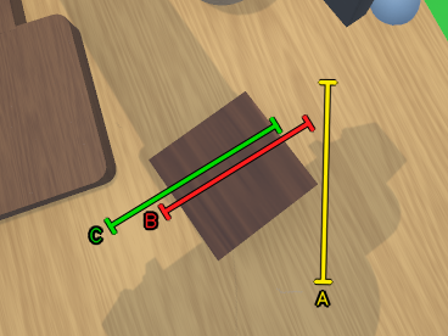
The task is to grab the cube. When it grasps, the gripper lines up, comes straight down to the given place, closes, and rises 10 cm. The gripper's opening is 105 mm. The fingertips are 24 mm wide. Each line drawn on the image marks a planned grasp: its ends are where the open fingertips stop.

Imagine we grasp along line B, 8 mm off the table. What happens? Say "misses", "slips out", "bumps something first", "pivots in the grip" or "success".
success
